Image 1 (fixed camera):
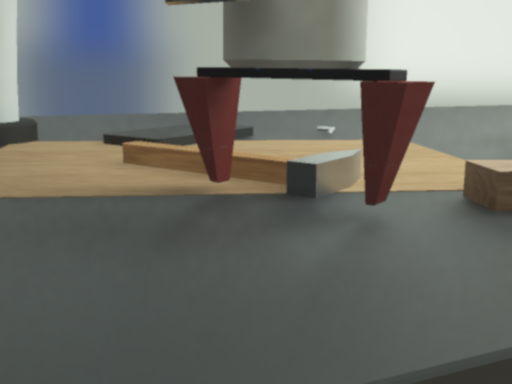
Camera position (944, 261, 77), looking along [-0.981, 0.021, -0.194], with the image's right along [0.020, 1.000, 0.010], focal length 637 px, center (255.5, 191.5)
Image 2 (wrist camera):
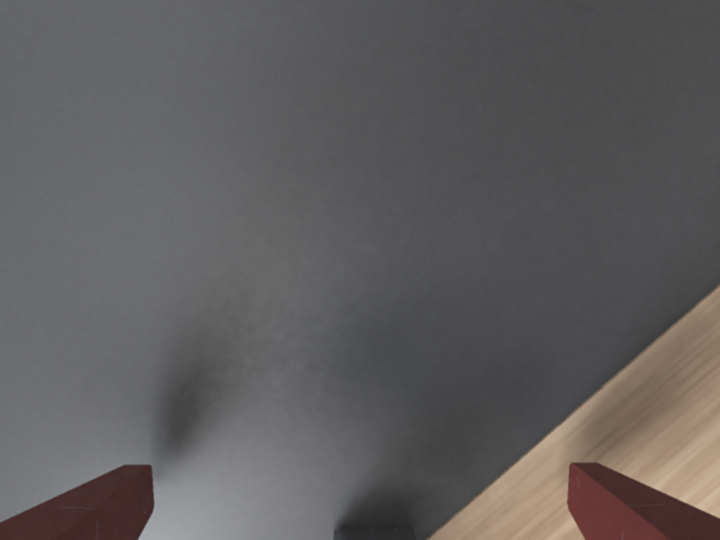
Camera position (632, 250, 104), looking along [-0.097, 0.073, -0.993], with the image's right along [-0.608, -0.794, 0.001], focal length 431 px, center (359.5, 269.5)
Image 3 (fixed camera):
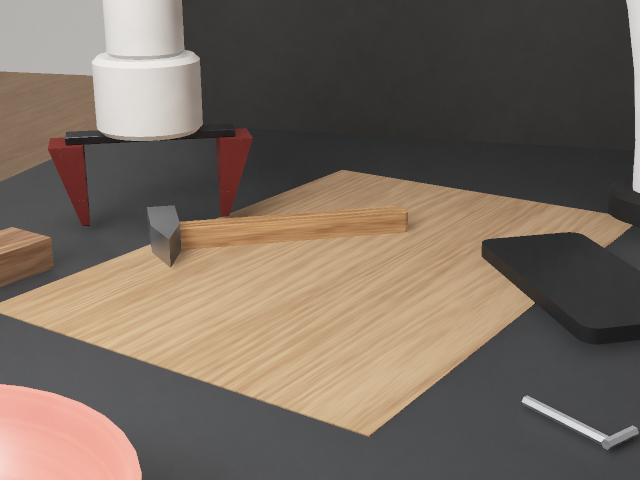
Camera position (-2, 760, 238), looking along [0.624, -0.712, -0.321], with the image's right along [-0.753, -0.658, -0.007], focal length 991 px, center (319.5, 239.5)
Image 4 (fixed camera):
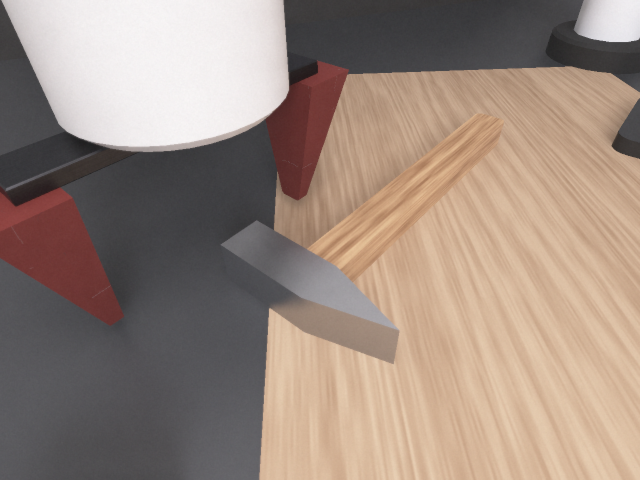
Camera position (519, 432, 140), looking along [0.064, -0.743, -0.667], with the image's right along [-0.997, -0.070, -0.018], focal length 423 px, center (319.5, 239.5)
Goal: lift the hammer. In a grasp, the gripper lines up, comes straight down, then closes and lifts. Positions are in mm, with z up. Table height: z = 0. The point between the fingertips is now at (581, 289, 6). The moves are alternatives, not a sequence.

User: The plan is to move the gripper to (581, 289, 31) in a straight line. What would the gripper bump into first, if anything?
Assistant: Nothing

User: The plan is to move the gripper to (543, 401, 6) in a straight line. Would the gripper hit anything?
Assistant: Yes.

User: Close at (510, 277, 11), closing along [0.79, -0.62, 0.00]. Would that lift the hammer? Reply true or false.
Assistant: true
